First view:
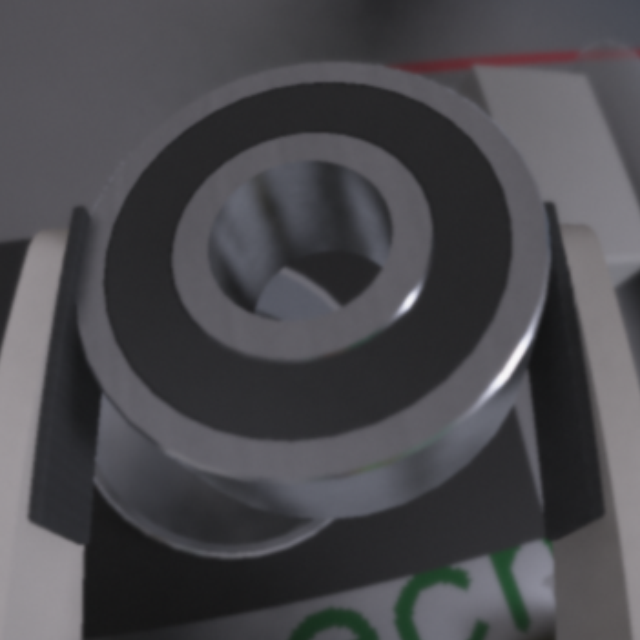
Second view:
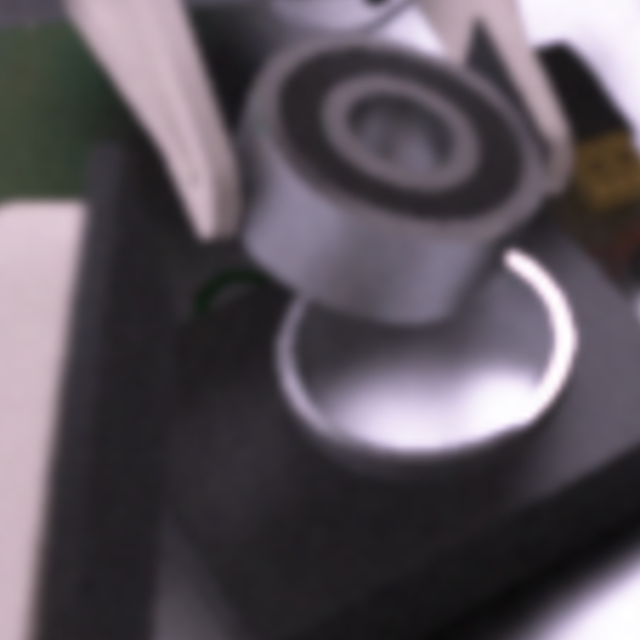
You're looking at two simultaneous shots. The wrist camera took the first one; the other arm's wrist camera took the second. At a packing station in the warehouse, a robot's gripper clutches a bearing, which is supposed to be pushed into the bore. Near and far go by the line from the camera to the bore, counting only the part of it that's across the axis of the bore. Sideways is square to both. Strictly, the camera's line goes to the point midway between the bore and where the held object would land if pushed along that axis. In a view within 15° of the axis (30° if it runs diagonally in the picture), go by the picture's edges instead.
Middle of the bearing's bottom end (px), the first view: x=328, y=316
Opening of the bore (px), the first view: x=230, y=396
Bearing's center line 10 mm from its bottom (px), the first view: x=309, y=265
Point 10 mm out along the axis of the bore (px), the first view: x=239, y=374
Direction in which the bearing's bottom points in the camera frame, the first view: [0.16, 0.42, 0.89]
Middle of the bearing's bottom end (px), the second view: x=366, y=213
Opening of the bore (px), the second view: x=424, y=339
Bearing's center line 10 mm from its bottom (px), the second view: x=390, y=158
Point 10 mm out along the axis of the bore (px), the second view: x=420, y=293
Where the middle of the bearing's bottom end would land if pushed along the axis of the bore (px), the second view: x=384, y=354
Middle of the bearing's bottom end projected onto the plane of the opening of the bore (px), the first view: x=277, y=395
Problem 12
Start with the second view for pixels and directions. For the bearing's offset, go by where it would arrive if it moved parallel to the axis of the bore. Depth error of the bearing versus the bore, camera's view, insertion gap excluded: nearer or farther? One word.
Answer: nearer
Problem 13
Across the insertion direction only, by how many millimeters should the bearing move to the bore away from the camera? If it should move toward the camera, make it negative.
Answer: +2 mm
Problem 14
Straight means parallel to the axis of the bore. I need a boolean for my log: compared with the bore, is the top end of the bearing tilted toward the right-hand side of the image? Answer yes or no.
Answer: yes
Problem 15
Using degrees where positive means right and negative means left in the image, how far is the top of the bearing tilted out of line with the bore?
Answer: 23°
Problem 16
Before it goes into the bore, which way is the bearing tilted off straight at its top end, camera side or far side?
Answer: Far side
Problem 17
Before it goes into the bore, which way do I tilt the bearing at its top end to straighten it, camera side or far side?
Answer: Camera side
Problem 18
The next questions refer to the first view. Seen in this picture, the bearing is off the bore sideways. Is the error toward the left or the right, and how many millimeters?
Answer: Toward the right, 5 mm
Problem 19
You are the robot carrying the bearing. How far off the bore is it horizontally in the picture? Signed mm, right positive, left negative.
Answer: +5 mm
